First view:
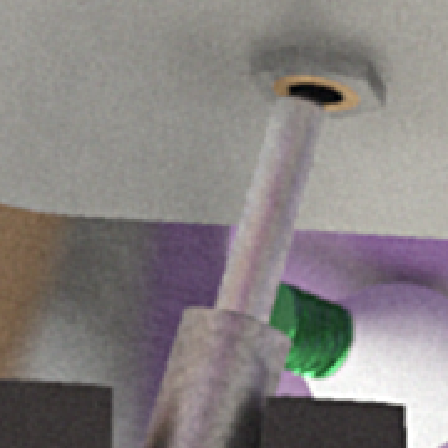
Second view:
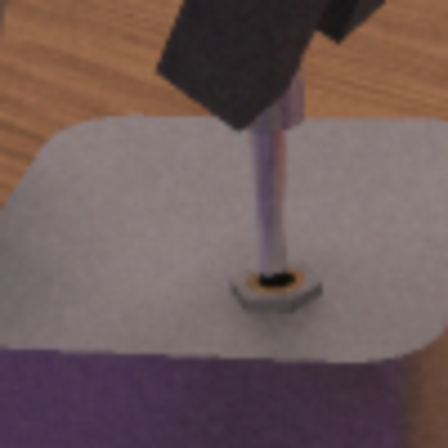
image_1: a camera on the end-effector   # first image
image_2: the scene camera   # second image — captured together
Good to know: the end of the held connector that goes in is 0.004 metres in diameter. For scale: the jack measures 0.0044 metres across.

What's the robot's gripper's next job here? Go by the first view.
Tilt the held connector's rear end 7° to the right, pivoting on its tip. Shift the held connector 1 mm to the right and 1 mm nearer to the camera. Then slide it straight in.
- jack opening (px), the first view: [316, 93]
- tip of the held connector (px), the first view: [304, 101]
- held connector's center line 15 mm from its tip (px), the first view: [248, 288]
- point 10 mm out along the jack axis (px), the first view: [295, 220]
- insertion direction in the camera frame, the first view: [0.15, -0.95, 0.26]
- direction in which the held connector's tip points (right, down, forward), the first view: [0.26, -0.93, 0.25]
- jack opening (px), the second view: [276, 280]
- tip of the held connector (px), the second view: [270, 273]
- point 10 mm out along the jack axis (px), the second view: [270, 200]
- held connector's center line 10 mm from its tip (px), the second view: [268, 189]
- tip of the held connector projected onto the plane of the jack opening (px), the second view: [270, 275]
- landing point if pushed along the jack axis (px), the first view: [304, 97]
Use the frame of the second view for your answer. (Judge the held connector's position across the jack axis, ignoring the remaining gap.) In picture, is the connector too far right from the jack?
No
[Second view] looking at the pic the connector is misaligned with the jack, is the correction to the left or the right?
to the right
